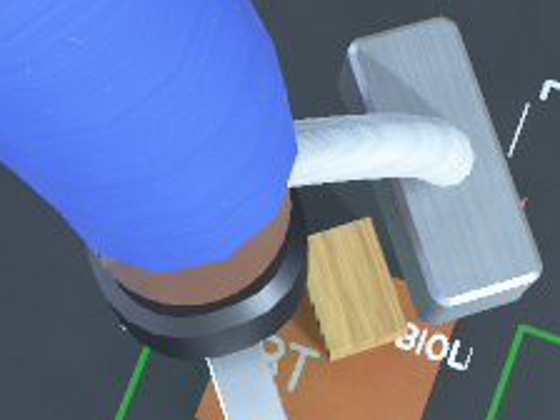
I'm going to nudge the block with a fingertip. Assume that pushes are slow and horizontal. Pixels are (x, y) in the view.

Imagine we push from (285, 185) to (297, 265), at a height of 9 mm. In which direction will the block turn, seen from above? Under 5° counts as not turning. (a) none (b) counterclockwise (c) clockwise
b
